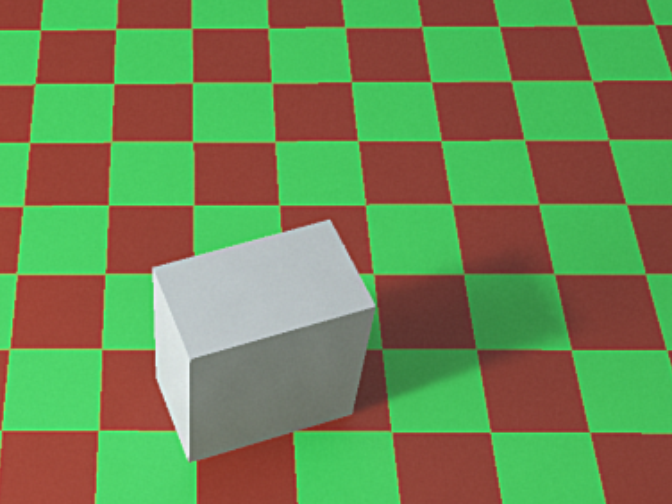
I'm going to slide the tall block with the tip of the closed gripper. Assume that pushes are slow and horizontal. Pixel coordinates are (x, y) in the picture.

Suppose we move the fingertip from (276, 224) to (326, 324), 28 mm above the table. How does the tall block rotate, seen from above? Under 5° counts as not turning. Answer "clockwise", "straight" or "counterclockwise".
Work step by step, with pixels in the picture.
In the picture, it goes mostly down.
The center of mass is at (257, 344). Projected to the push's height, it's at (257, 350).
The push's line passes right of the center of mass.
Pushing down, right of the center of mass, turns it clockwise.
Answer: clockwise
